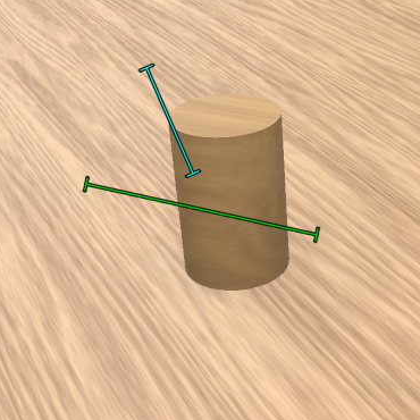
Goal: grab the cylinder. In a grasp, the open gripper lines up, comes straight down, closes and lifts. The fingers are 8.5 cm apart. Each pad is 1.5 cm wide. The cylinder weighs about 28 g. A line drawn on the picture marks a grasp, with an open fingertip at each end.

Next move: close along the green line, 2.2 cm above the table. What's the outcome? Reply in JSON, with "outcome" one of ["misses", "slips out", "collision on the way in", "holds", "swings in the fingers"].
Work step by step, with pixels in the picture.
Open fingertips: (86, 184) and (316, 234)
Way in: clear.
The fingers overlap it by 3.0 cm from their tips.
Width at the pads: 3.3 cm
Once gripped, the pads press on it about 5° from head-on.
Weight: about 28 g
Center of mass: (231, 191), 0.8 cm horizontally from the middle of where it's gripped
The pads can hold that.
Answer: {"outcome": "holds"}
